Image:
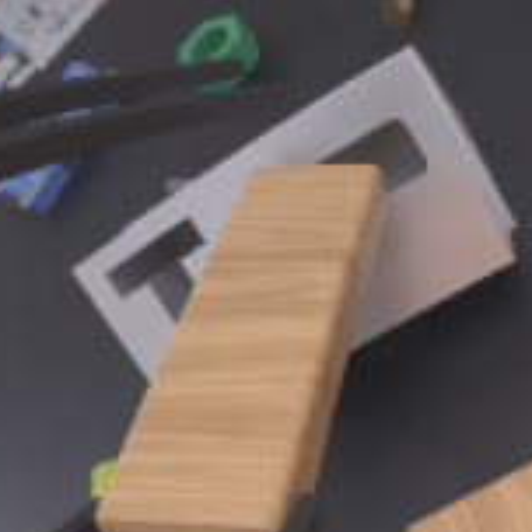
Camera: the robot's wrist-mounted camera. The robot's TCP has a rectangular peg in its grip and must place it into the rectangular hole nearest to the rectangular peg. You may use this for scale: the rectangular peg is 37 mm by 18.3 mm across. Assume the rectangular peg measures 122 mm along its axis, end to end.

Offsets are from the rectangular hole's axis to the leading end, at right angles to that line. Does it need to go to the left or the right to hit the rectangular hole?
right
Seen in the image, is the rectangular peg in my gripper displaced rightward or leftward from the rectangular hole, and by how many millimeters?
Leftward, 9.8 mm
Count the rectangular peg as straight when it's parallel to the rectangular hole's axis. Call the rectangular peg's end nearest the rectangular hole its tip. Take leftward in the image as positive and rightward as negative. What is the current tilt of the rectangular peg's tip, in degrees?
-5°
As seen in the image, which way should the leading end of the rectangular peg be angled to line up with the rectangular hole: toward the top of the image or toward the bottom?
bottom
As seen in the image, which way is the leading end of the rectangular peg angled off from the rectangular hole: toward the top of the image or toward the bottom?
top
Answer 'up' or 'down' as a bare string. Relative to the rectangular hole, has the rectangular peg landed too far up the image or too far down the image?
down
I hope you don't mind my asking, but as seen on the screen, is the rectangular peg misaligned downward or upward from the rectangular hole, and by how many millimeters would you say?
Downward, 2.4 mm
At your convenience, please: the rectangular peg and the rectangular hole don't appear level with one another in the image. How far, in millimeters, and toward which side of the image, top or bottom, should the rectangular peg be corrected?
Toward the top, 2.4 mm
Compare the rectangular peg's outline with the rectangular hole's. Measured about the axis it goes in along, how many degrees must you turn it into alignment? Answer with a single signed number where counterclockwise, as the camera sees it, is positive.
+28 degrees
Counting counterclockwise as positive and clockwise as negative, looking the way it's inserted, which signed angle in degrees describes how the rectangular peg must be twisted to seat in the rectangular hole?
28°
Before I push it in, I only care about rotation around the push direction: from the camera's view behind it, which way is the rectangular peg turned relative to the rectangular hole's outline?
Clockwise
